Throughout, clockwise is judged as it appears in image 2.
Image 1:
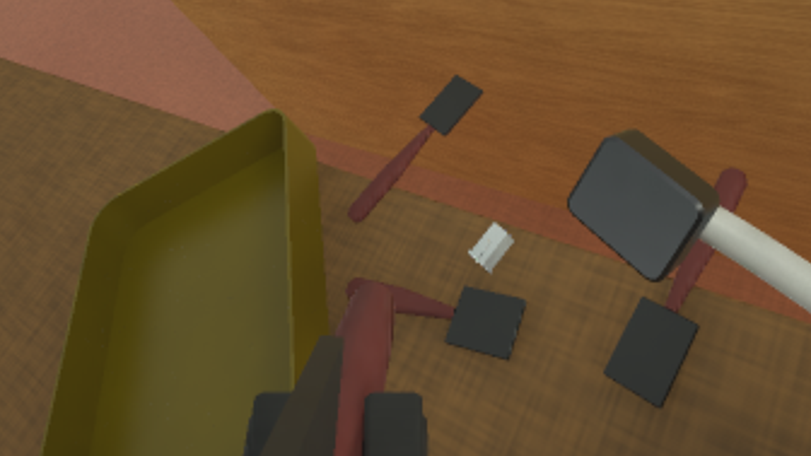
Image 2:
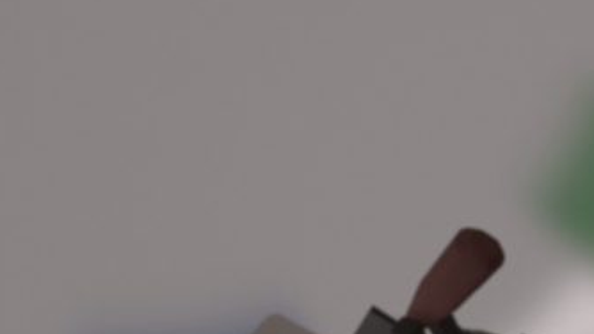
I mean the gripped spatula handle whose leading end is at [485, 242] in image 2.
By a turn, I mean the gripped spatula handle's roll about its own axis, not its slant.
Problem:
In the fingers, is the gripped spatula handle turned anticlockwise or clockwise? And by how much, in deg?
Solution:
anticlockwise, 4°
